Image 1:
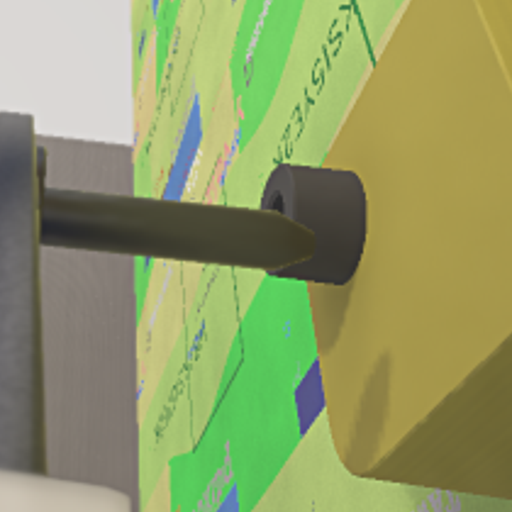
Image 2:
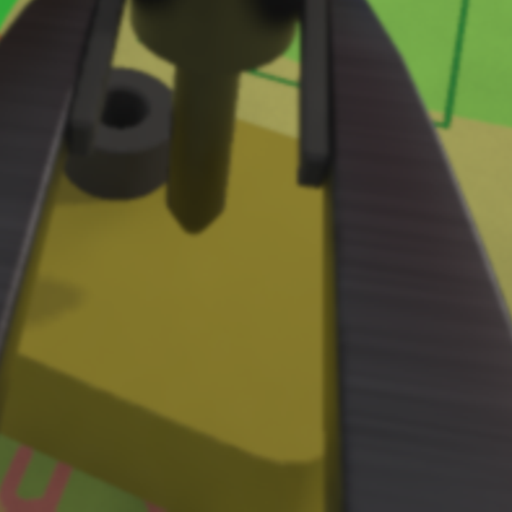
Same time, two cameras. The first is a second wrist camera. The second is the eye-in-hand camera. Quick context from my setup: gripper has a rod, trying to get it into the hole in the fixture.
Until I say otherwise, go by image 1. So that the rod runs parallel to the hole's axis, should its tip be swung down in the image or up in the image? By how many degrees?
Down, 1°
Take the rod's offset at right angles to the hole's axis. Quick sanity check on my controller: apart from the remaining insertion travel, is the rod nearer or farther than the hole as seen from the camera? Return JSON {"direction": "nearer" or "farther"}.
{"direction": "nearer"}
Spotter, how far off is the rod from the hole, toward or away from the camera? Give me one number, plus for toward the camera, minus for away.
+27 mm
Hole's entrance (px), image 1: [274, 219]
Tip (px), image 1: [310, 244]
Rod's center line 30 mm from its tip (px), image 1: [91, 221]
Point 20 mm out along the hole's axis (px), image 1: [153, 204]
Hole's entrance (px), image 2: [120, 106]
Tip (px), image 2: [193, 223]
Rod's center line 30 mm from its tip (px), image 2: [208, 64]
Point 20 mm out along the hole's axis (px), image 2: [126, 10]
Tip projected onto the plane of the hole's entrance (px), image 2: [191, 237]
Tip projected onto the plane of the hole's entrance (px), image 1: [331, 247]
